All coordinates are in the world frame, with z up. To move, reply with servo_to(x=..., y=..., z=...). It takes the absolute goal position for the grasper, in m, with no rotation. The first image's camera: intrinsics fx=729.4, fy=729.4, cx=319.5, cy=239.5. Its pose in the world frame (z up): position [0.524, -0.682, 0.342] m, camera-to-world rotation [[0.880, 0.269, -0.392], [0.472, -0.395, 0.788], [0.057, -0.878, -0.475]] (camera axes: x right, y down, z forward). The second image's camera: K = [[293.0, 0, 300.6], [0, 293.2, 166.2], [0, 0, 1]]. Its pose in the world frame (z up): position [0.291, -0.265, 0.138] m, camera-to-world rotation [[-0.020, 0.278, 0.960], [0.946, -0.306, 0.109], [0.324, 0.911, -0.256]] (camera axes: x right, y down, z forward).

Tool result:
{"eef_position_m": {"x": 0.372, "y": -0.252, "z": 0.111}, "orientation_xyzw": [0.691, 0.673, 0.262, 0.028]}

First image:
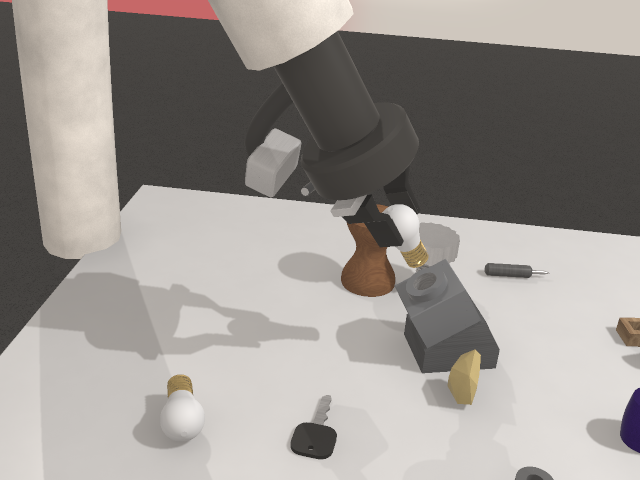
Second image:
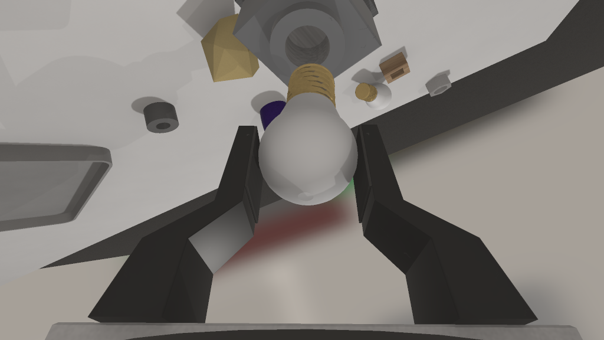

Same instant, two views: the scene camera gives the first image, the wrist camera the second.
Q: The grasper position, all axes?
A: {"x": 0.372, "y": -0.252, "z": 0.111}
